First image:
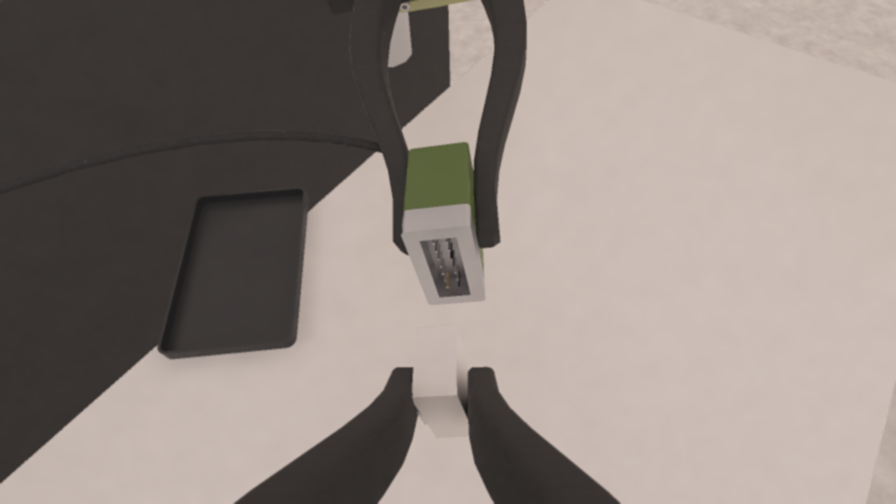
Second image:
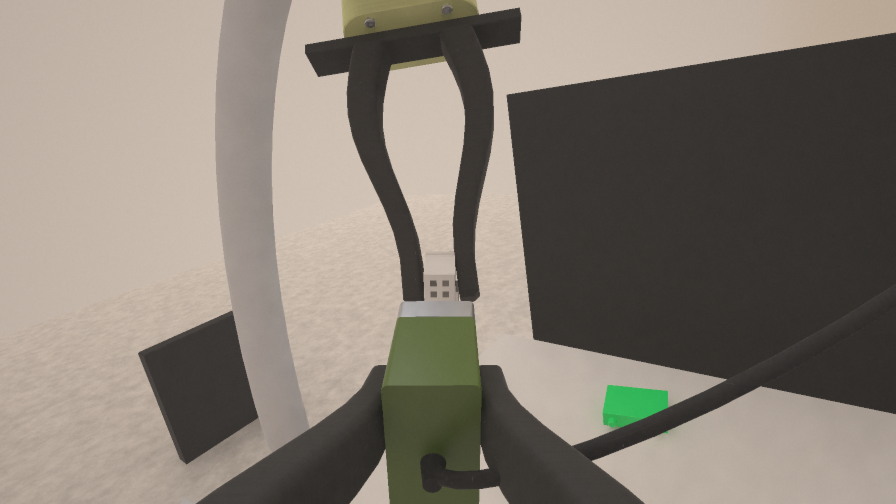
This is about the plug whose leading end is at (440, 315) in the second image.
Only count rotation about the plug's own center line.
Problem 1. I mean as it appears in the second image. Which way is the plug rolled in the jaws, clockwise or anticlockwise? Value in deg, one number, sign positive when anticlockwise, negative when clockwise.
-8

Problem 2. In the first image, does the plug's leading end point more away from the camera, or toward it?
Away

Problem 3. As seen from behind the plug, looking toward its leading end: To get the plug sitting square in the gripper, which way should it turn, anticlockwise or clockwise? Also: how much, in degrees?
Clockwise, 8°
